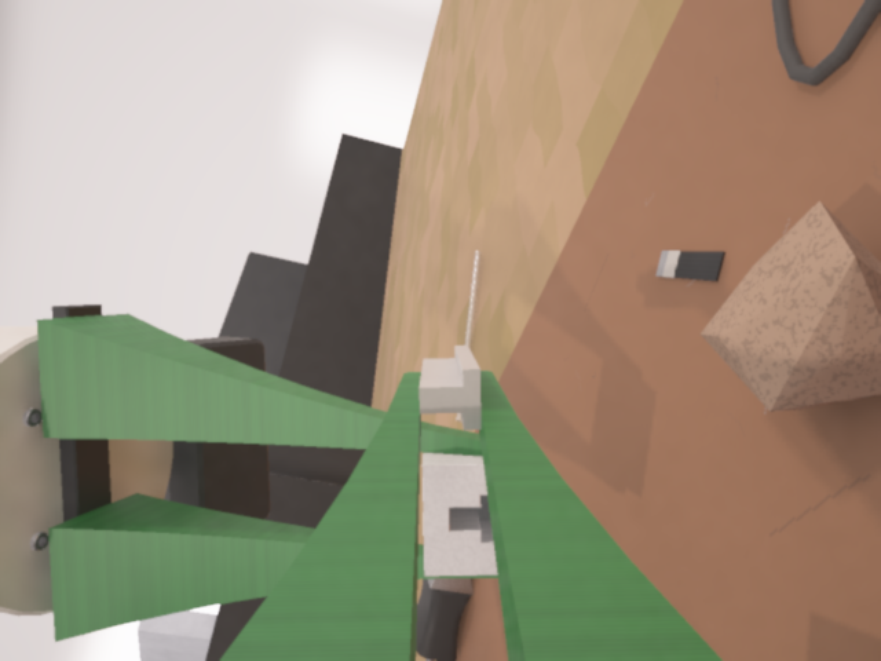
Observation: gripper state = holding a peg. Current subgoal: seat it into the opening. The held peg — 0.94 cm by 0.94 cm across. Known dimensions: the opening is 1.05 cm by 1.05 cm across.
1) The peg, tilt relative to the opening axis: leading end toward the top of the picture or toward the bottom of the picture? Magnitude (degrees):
0°
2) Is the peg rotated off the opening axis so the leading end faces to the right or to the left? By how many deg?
0°
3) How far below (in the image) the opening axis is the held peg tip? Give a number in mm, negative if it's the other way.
-33
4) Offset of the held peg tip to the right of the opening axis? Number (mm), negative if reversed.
-6
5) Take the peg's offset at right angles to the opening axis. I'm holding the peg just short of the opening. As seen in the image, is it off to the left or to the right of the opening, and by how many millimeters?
To the left, 6 mm
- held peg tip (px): [445, 367]
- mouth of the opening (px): [473, 519]
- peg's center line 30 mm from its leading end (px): [448, 390]
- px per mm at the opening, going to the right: 4.6
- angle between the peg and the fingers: 16°
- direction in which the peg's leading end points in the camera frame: [0.00, -0.06, 1.00]
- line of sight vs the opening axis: 20°
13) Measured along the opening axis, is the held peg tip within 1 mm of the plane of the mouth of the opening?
yes
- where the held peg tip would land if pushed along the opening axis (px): [445, 367]
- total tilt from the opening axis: 0°
